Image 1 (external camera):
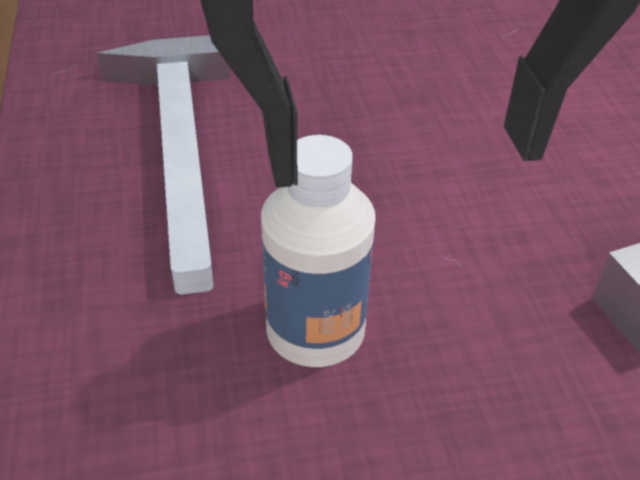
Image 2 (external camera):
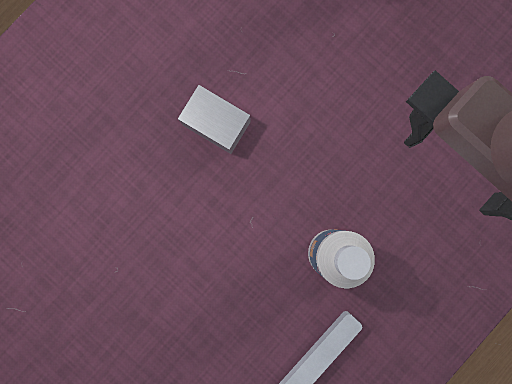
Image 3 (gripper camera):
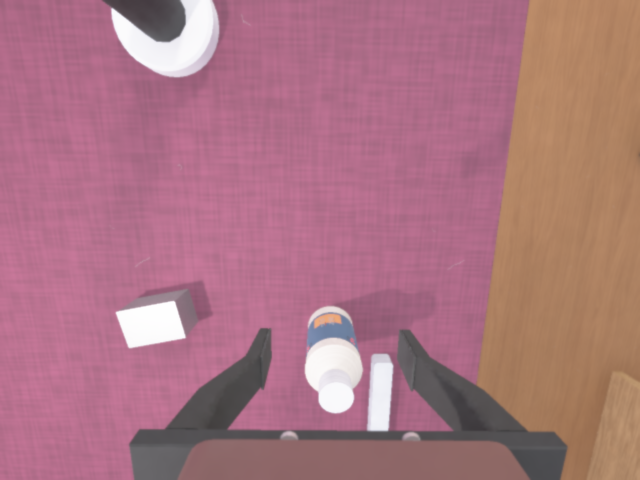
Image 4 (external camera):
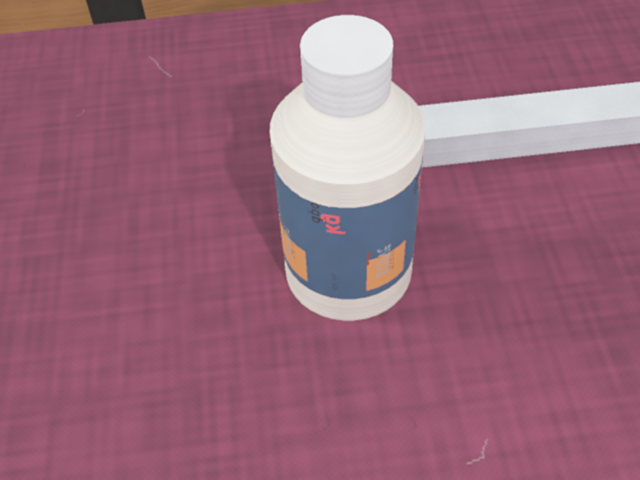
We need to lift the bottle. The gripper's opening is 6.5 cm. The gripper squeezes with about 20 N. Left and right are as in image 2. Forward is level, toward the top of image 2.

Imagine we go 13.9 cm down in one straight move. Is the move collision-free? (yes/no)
yes
